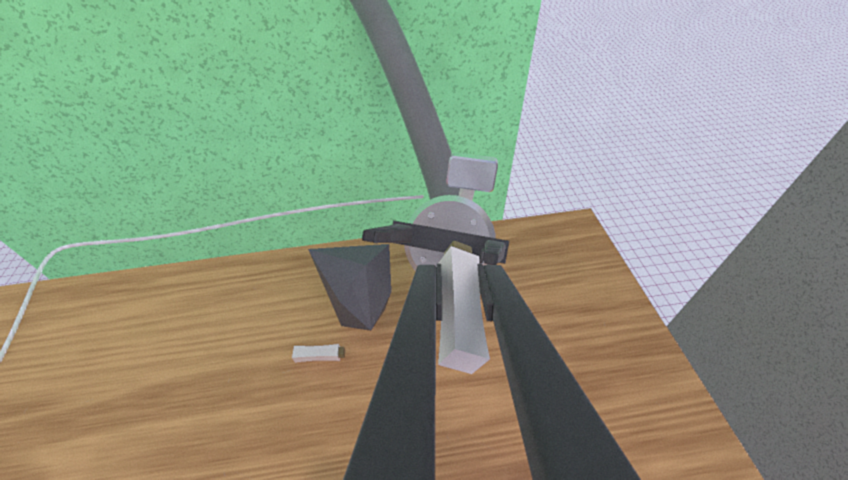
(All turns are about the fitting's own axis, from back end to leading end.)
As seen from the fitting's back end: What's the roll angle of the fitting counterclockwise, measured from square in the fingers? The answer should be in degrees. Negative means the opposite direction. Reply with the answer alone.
-27.2
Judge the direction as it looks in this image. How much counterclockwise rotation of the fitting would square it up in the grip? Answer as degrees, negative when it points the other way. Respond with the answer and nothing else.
27.2
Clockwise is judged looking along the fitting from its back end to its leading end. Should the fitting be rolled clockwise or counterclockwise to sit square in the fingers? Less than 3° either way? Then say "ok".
counterclockwise
